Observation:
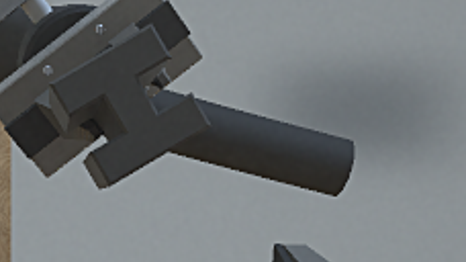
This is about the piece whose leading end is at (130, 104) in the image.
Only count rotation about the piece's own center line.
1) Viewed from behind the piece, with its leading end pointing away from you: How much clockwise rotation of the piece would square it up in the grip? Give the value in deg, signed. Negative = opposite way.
7

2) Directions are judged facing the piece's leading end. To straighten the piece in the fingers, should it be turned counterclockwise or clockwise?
Counterclockwise

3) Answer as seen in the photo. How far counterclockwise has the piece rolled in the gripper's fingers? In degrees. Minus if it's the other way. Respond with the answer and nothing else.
-7
